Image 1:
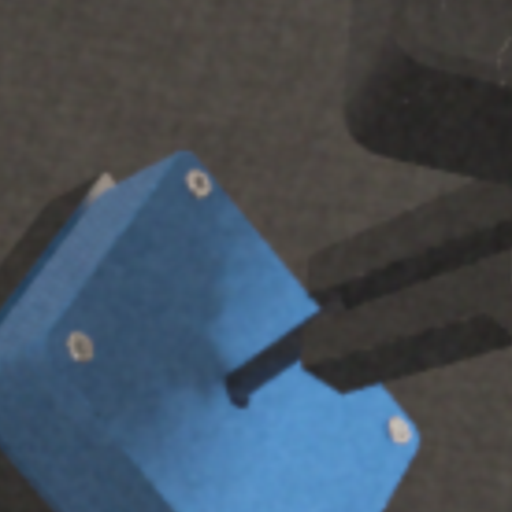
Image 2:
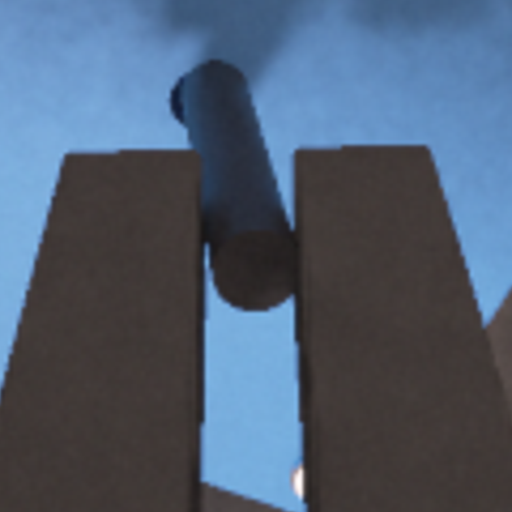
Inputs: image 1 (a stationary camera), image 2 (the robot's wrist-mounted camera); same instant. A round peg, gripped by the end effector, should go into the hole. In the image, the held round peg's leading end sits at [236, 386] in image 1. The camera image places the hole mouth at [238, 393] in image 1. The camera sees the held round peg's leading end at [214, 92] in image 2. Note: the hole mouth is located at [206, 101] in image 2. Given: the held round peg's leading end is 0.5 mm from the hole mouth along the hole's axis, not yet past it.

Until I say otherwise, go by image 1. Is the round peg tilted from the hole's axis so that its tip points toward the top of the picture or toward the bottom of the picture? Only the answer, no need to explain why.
Down
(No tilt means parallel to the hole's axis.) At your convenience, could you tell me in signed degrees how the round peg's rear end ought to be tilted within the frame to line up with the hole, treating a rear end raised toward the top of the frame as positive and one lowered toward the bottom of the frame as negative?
-8°
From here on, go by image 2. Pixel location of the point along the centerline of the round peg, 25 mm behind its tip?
[248, 235]
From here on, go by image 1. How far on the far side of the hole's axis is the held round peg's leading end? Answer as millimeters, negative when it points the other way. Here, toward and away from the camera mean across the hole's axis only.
-0.3
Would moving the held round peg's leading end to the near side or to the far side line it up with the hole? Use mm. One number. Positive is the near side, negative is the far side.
-0.3
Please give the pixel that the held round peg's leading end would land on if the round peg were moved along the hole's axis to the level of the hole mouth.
[234, 387]
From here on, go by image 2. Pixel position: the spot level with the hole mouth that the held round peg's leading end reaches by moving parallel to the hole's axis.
[214, 89]
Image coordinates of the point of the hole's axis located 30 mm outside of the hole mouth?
[203, 346]
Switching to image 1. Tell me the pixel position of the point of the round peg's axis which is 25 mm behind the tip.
[335, 317]
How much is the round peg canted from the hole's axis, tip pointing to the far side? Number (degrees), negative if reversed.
3
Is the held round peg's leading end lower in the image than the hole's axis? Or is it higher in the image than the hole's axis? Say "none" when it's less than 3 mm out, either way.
none
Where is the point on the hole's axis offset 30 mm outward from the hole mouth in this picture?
[375, 332]
